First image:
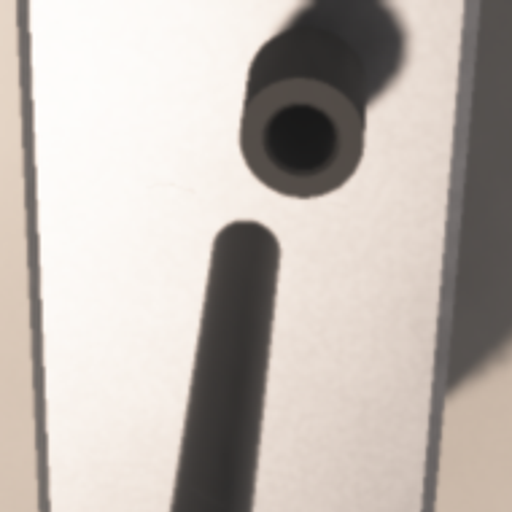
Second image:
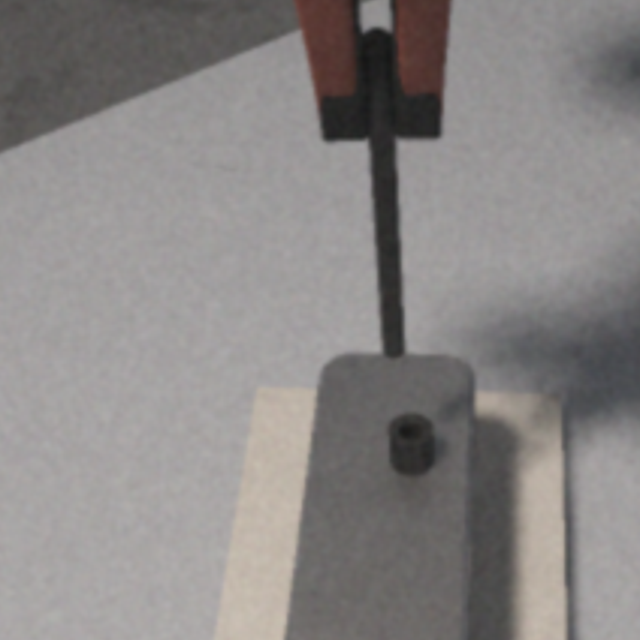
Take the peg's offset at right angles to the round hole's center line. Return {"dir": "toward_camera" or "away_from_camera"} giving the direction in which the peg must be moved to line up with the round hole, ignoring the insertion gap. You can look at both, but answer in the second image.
{"dir": "toward_camera"}
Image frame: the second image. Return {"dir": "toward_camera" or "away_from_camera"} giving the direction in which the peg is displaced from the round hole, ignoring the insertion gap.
{"dir": "away_from_camera"}
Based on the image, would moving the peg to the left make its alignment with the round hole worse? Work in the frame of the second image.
Yes
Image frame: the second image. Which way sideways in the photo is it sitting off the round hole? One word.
left
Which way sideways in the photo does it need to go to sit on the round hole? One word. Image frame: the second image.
right
